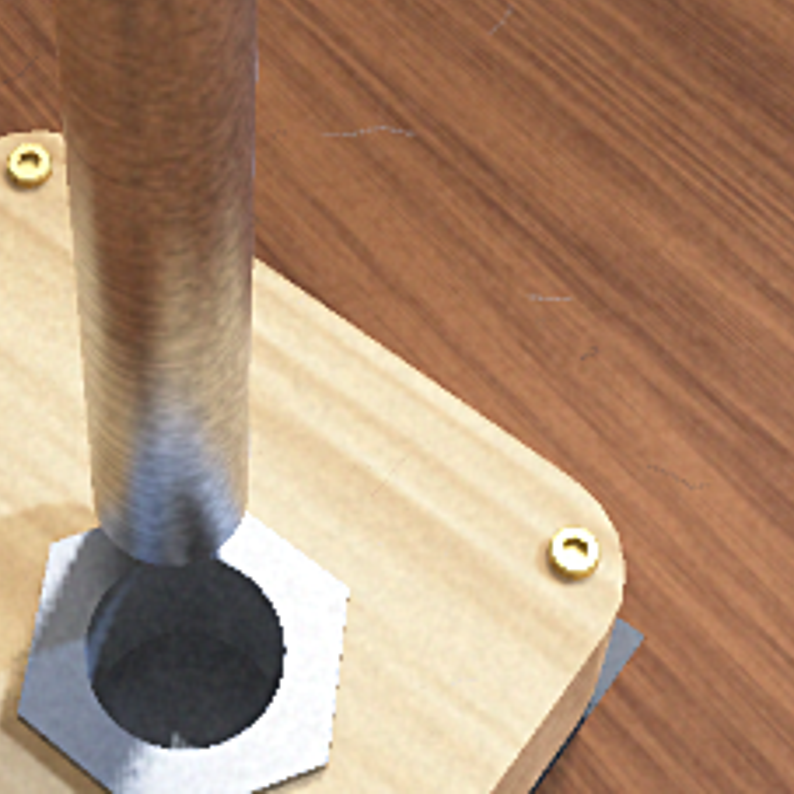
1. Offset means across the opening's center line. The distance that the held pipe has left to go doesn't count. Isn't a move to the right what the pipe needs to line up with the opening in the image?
Yes
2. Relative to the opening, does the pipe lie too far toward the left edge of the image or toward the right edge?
It lies too far toward the left edge.
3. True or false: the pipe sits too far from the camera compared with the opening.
True
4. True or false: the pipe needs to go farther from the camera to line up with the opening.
False
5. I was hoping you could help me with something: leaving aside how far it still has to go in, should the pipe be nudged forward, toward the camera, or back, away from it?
forward
